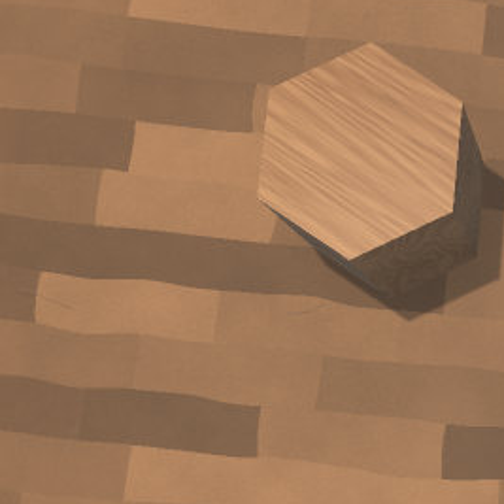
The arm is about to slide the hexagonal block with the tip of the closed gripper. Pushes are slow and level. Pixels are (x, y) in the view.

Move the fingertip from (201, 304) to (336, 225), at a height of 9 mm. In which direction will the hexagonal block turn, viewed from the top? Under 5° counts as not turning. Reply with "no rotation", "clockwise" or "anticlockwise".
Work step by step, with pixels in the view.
In the view, it goes mostly right.
The center of mass is at (381, 180). Projected to the push's height, it's at (390, 194).
The push's line passes through the center of mass.
Pushing right, through the center of mass, slides it with almost no turn.
Answer: no rotation
